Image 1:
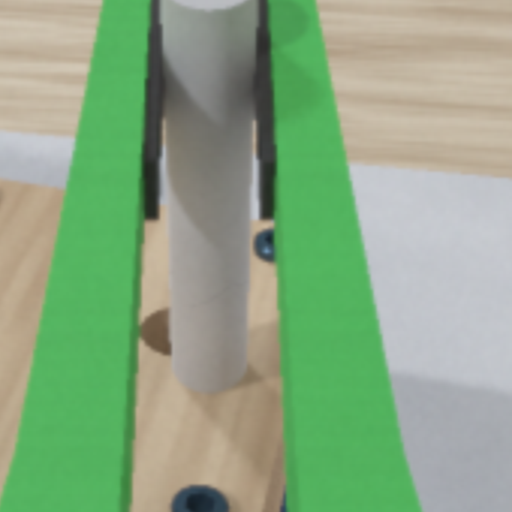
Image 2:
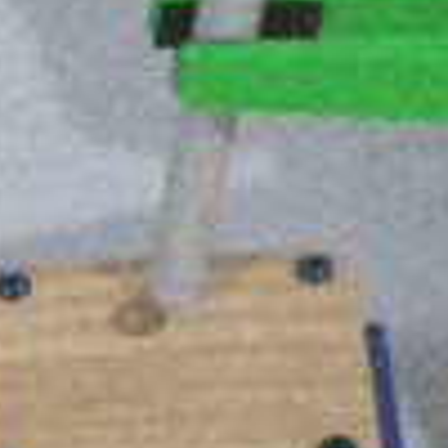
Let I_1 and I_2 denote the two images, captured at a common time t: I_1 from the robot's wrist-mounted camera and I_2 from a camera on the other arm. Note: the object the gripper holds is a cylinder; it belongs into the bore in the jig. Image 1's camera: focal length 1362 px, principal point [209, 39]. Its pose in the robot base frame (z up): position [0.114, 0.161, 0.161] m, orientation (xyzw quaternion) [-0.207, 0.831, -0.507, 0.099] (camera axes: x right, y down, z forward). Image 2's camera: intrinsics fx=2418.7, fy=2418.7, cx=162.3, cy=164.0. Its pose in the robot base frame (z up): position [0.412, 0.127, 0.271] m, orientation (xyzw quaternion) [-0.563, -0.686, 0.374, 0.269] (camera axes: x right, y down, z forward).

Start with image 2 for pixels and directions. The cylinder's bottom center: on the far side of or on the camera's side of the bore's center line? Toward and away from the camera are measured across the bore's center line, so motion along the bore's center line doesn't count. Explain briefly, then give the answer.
Image 2: bottom at [172, 290], bore at [138, 318]
Image 1: bottom at [209, 361], bore at [177, 331]
Let g be the gap along the axis, d the offset away from image 2's camera, and s the offset to the right in image 2
s ≈ 5.0 mm
In image 2 it looks 3.5 mm out along the axis: 0.78 g + 0.63 d - 0.01 s = 3.5
In image 1 it looks 3.5 mm across the axis (right is positive): 0.98 d - 0.18 s = 3.5
Solving: g = 0.9 mm, d = 4.5 mm
So: Far side
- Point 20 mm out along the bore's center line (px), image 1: [184, 177]
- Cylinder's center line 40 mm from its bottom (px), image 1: [209, 72]
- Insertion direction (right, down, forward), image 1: [-0.05, 0.88, 0.47]
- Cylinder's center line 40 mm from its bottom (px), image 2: [222, 46]
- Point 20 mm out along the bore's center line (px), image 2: [129, 199]
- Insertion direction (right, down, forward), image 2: [0.05, 0.82, 0.58]
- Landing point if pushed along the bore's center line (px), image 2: [173, 295]
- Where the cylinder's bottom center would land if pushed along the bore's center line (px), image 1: [208, 368]

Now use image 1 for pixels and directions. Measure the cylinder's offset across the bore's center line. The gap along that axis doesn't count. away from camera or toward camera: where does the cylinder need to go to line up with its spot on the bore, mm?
away from camera, 5.7 mm
